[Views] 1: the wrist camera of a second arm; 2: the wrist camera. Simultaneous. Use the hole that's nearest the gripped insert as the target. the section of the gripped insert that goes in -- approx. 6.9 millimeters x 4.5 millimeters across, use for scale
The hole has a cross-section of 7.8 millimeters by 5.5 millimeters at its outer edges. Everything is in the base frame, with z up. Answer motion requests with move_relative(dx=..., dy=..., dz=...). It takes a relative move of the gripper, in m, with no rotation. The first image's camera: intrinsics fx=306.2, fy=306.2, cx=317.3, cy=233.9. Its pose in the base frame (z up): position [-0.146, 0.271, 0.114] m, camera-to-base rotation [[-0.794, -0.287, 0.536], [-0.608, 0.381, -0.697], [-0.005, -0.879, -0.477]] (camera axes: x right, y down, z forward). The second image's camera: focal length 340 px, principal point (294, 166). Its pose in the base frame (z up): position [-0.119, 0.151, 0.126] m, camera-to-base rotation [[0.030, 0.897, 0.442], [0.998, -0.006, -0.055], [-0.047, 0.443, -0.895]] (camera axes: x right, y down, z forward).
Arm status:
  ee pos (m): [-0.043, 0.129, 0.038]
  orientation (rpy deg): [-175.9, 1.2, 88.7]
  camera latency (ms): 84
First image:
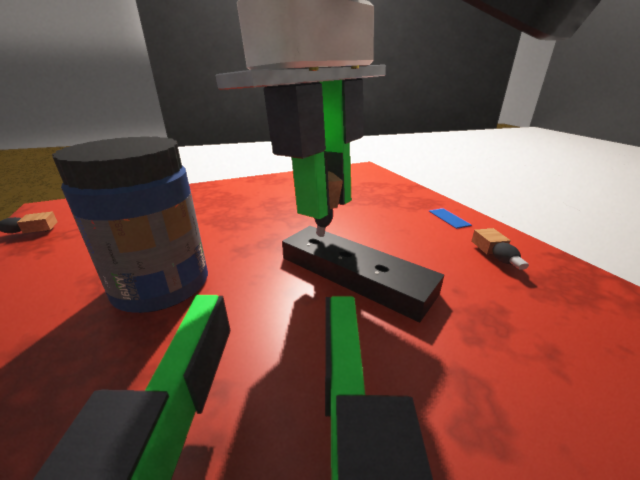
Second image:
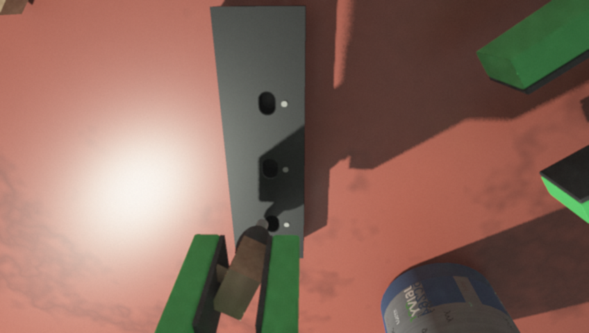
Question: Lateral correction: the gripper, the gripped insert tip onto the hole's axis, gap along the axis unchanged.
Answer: move_relative(dx=0.002, dy=0.004, dz=0.000)

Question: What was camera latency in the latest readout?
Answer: 84 ms
